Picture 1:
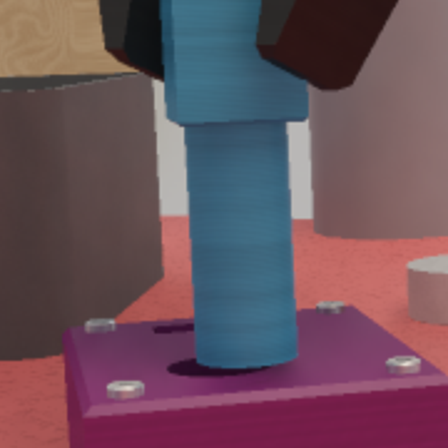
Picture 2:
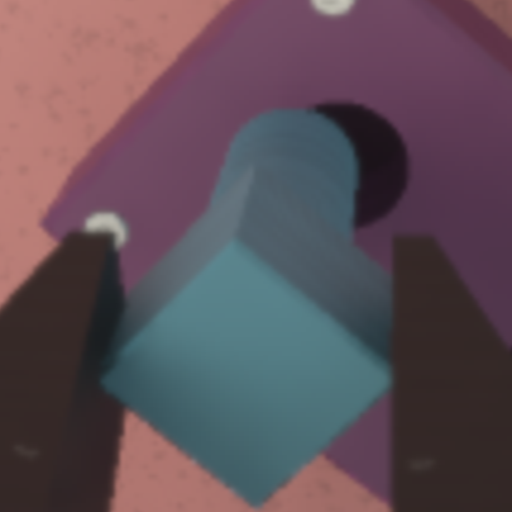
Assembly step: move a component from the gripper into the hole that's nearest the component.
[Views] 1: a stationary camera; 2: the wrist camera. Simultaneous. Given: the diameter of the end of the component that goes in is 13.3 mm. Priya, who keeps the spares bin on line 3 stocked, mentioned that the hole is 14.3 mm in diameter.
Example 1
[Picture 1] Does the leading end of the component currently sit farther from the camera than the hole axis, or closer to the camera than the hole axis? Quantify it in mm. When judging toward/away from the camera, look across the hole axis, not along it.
Closer, 3.3 mm
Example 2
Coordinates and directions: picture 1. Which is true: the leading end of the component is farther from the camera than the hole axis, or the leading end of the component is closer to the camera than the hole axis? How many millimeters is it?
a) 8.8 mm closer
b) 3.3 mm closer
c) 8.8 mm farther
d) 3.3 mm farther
b
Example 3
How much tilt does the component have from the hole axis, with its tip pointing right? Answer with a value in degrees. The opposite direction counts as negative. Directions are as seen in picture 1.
0
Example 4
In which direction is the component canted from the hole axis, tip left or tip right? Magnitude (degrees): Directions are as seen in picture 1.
0°
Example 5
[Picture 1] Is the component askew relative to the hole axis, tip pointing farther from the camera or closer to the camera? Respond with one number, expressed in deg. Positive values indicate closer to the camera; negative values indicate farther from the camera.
0
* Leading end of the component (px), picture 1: (247, 357)
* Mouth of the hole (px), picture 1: (220, 365)
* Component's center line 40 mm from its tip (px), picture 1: (232, 50)
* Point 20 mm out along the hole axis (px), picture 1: (212, 216)
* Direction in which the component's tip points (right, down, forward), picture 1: [0.04, 0.99, 0.13]
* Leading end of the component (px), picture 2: (291, 169)
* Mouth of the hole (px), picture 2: (339, 167)
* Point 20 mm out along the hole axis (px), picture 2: (330, 237)
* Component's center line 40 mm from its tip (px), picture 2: (256, 332)
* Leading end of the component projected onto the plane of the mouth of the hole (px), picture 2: (292, 164)
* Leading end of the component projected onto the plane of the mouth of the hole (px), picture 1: (247, 369)
